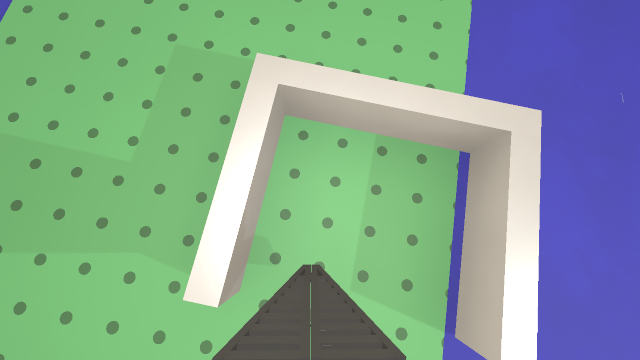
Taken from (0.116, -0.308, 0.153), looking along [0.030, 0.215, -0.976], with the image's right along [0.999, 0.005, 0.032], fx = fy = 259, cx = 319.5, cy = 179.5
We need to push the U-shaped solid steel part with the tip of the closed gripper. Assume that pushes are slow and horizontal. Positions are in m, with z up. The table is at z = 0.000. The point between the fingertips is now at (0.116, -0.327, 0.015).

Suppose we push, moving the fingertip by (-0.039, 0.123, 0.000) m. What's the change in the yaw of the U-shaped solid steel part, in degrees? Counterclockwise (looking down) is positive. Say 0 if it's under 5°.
-30

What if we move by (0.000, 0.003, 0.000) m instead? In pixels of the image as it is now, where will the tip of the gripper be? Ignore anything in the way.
(311, 268)

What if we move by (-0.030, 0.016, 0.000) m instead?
(252, 243)

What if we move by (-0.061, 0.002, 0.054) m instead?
(106, 295)

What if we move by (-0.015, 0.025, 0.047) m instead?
(267, 220)

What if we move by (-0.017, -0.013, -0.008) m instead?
(278, 299)
